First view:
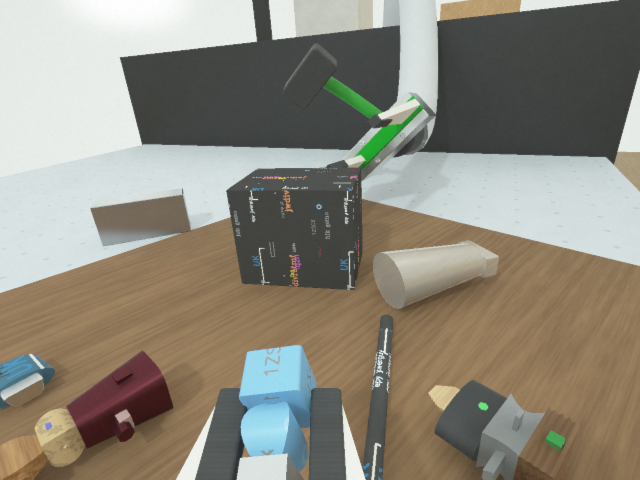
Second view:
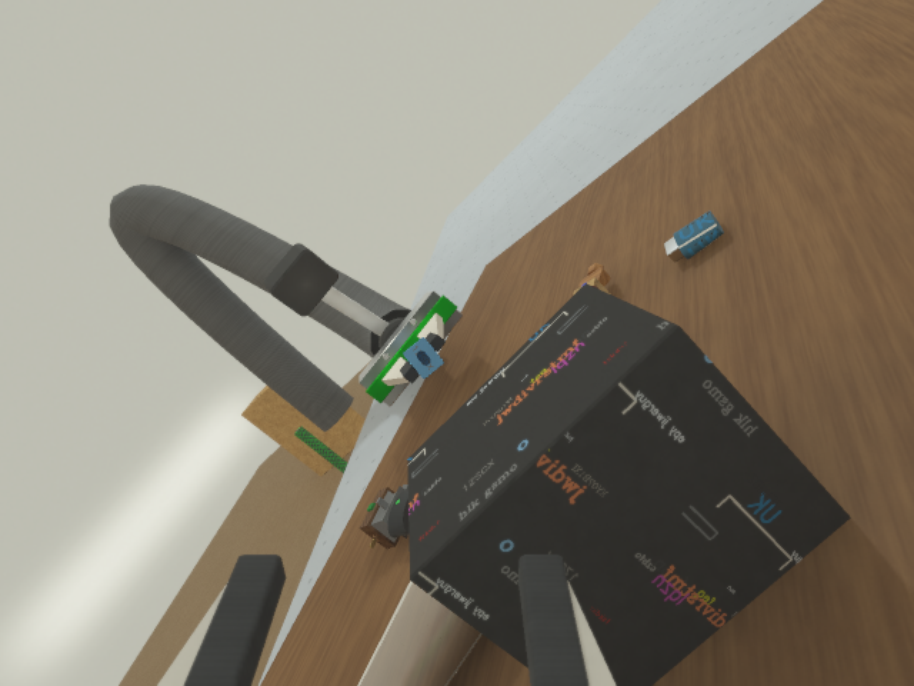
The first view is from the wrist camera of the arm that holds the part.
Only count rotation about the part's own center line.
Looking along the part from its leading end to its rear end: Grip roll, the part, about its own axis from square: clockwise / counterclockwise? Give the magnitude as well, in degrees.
clockwise, 12 deg
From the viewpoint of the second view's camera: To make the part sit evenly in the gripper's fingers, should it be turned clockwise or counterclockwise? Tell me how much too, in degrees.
counterclockwise, 12 deg
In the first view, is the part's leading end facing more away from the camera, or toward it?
away
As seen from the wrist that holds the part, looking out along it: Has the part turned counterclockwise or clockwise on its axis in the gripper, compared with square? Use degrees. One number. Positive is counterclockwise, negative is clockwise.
12
